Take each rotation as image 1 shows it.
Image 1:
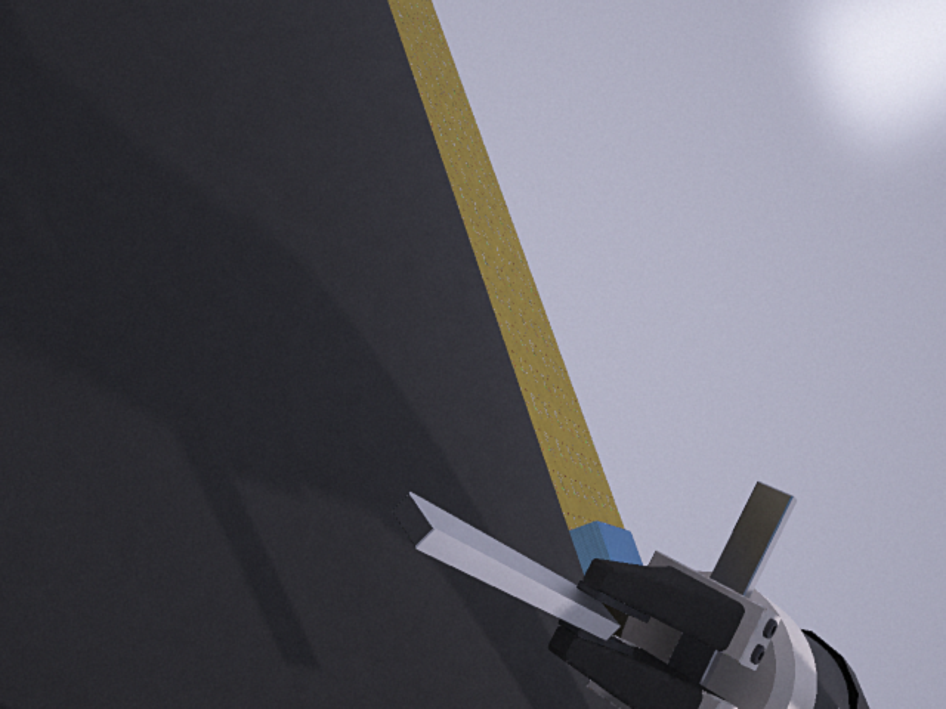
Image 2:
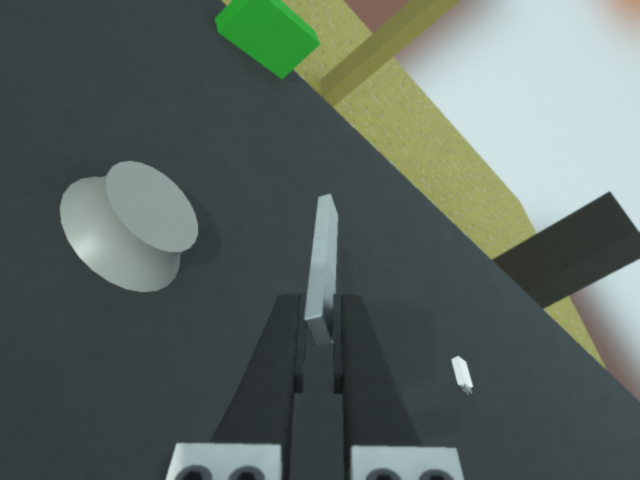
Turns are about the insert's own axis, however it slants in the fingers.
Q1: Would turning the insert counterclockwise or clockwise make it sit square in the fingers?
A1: Counterclockwise
